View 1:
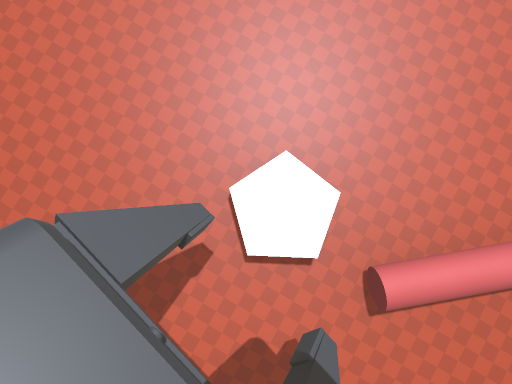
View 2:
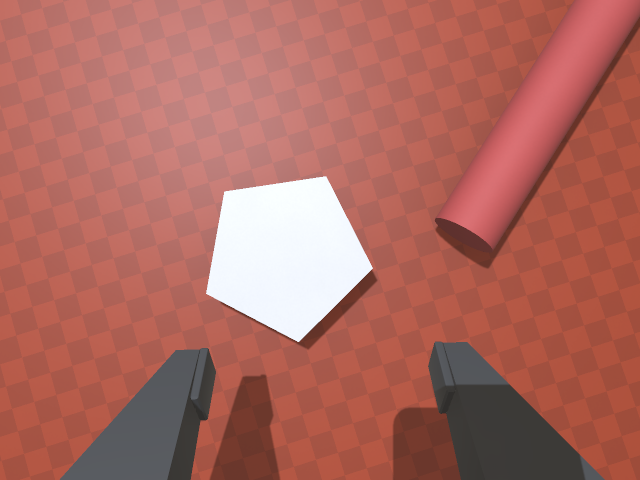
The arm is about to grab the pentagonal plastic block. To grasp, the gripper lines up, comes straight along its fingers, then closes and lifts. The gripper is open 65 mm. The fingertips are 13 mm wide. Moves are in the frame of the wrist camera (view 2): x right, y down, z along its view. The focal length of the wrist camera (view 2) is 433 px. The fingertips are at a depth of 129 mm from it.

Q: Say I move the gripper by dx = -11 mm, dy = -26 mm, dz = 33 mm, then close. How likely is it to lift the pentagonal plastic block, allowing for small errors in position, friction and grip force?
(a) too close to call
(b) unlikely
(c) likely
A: a
